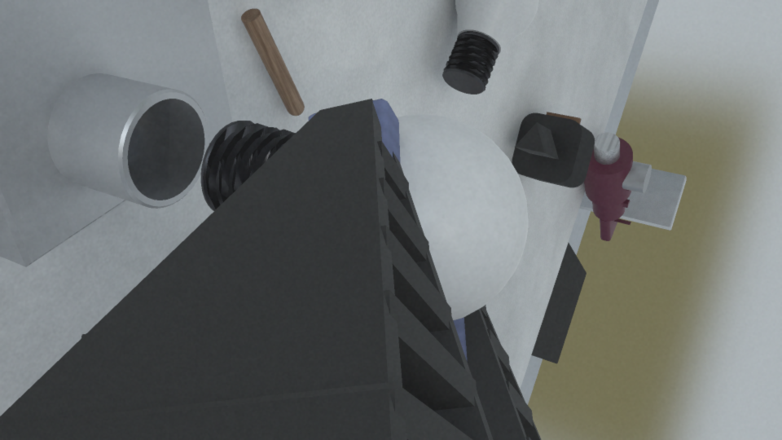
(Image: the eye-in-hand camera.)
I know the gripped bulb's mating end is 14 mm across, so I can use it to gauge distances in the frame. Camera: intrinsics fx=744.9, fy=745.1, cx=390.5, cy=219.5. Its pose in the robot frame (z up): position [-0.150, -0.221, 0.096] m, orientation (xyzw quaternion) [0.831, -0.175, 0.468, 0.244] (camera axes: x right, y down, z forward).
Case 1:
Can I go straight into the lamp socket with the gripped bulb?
Yes. It's lined up and straight, so slide it straight in.
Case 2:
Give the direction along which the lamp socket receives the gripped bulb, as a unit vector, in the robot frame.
[0.00, 0.00, -1.00]
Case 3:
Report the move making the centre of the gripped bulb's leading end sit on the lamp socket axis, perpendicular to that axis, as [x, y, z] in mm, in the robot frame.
[0.0, 0.0, 0.0]
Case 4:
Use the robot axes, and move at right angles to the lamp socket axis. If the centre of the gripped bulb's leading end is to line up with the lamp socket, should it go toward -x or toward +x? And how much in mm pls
0 mm
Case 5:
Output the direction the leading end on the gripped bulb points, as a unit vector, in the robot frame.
[0.00, 0.00, -1.00]
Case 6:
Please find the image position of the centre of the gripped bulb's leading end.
(232, 167)
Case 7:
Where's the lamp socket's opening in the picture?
(168, 150)
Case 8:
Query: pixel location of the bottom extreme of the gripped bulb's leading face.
(220, 214)
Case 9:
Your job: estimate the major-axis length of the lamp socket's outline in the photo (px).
103
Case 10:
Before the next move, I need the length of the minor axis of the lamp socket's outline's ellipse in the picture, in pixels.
75
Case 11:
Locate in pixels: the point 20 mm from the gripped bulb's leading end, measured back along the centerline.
(353, 201)
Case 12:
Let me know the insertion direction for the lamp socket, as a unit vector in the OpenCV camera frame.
[-0.86, -0.24, 0.44]
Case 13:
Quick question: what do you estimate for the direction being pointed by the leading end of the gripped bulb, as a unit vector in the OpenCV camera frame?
[-0.86, -0.24, 0.44]
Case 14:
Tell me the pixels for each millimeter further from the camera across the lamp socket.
4.9
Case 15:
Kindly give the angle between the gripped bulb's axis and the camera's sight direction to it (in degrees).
51
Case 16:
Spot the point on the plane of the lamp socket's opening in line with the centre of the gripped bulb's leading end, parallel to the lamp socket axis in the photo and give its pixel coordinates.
(168, 150)
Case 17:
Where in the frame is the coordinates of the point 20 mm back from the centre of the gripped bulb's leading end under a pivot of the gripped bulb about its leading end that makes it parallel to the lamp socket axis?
(353, 201)
